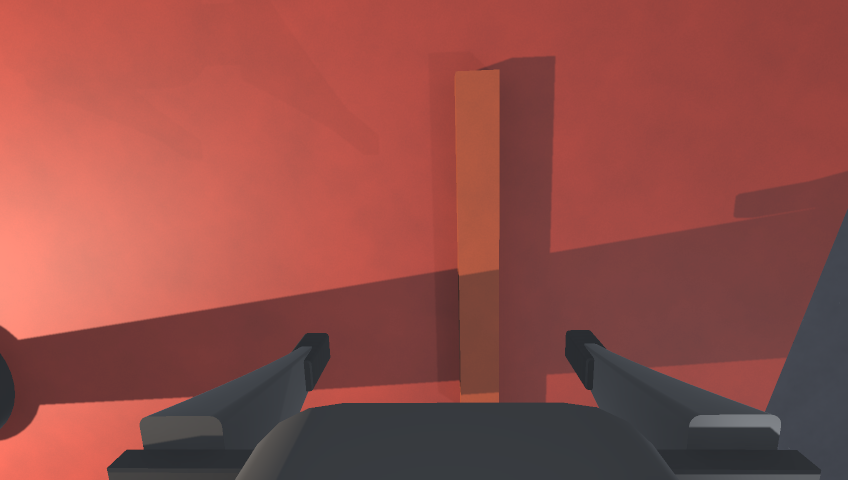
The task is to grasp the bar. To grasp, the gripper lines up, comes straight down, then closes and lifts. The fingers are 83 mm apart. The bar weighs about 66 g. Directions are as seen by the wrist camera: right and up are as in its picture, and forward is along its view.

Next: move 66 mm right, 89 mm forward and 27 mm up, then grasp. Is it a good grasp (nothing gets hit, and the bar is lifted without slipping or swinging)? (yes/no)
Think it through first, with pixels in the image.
Open fingertips: (481, 258) and (628, 256)
Their height above the table: 6 mm
Way in: a finger hits the bar at (467, 271).
Answer: no

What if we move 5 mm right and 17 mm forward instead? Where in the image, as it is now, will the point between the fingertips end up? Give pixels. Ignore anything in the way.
(456, 333)

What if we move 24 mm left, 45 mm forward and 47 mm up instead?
(388, 218)

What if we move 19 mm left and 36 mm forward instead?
(399, 324)

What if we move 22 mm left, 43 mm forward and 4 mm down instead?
(392, 330)
